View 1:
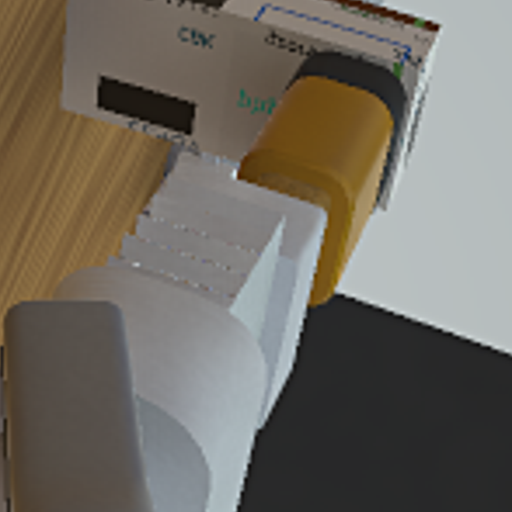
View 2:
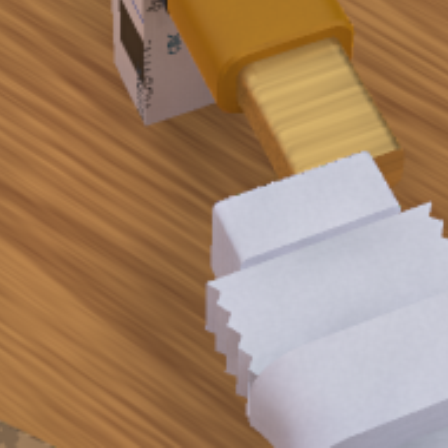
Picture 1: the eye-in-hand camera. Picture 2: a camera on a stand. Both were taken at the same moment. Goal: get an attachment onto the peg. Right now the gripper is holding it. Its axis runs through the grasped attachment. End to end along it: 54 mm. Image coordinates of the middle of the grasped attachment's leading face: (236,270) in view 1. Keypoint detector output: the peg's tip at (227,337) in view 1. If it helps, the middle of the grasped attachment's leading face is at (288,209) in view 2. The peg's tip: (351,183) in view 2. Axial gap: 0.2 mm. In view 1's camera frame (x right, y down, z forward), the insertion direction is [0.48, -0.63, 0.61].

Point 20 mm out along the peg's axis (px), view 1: (156,461)
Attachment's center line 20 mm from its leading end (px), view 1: (161,393)
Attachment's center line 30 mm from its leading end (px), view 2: (389,399)
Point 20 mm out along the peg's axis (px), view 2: (419,304)
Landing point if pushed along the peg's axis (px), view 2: (288,207)
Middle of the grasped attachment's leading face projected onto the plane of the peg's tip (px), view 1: (237,269)
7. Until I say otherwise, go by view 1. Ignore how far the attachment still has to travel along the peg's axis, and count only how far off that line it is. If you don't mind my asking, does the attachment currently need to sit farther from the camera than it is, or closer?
farther
